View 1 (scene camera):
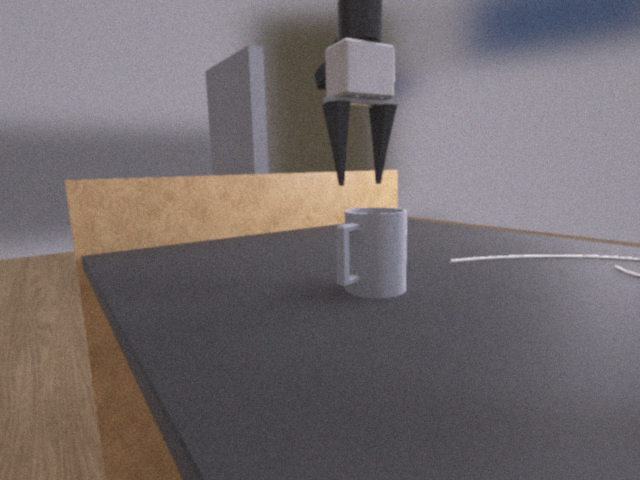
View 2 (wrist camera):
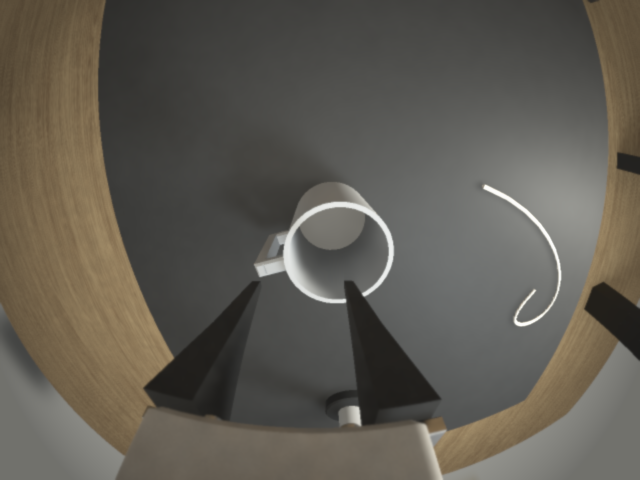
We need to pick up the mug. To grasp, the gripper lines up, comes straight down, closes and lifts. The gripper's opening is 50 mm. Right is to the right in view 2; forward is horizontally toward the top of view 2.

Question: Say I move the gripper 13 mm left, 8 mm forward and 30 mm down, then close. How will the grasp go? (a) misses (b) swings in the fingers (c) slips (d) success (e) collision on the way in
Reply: a
